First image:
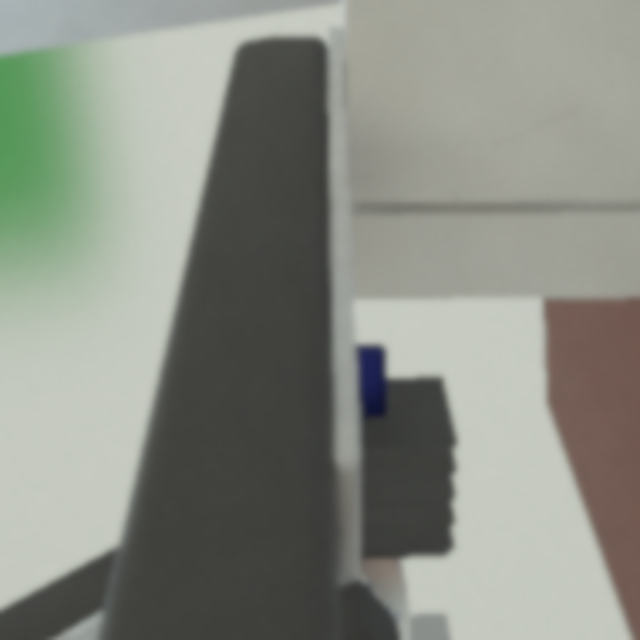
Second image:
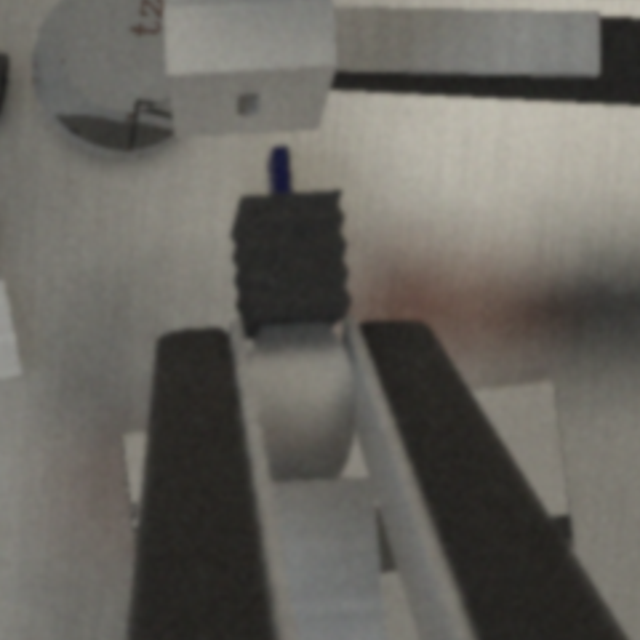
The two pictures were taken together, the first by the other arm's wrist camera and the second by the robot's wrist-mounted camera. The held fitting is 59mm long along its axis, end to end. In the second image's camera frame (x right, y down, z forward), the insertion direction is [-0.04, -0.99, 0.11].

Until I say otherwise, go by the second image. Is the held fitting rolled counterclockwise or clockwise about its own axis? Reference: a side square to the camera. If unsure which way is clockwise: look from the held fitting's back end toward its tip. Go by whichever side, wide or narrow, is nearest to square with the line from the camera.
clockwise
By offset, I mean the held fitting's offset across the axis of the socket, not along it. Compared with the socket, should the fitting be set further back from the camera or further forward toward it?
Further back
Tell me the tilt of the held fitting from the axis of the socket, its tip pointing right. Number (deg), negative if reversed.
-1
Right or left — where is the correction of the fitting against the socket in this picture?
Left
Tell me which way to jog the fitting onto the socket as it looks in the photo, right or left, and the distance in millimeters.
Left, 2.4 millimeters
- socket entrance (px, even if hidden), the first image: (485,239)
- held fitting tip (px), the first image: (345,350)
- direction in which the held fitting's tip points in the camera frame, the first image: [-0.02, -0.92, -0.38]
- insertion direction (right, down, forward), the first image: [-0.02, -0.92, -0.40]
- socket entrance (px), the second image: (249,104)
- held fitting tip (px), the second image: (277,154)
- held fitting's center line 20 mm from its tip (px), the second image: (294,377)
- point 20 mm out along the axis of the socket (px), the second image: (259,305)
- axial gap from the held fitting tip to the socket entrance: 7.9 mm
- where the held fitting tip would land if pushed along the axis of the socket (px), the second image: (273,68)
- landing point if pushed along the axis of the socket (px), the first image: (344,255)
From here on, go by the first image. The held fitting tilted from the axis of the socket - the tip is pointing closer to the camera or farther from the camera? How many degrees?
1 degree farther
